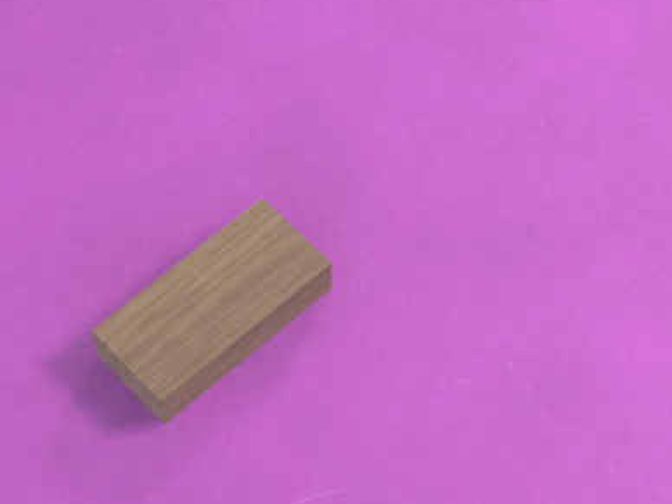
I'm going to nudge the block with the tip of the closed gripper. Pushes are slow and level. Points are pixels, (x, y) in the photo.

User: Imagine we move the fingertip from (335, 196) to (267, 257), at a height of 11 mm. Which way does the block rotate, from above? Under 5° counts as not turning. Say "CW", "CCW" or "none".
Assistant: none
